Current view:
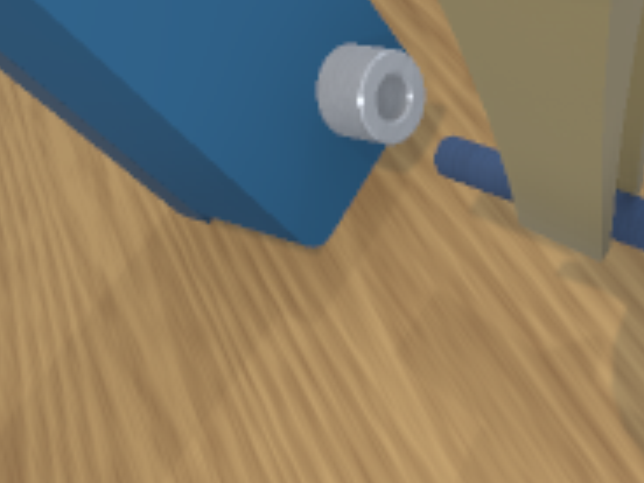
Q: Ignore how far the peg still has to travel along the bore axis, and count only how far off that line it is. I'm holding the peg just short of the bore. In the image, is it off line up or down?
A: down
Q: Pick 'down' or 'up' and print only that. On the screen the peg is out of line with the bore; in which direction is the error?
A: down
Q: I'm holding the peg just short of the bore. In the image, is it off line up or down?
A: down
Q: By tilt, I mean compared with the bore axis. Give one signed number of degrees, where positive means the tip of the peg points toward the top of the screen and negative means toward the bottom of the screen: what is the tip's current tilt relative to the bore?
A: 5.0
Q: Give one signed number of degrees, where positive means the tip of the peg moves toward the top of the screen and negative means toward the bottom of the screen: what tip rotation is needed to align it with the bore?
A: -5.0
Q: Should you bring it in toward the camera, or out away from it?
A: Out away from it
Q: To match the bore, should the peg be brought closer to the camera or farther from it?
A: Farther
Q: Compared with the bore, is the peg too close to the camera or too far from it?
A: Too close
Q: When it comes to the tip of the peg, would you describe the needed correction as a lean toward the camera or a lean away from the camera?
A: Toward
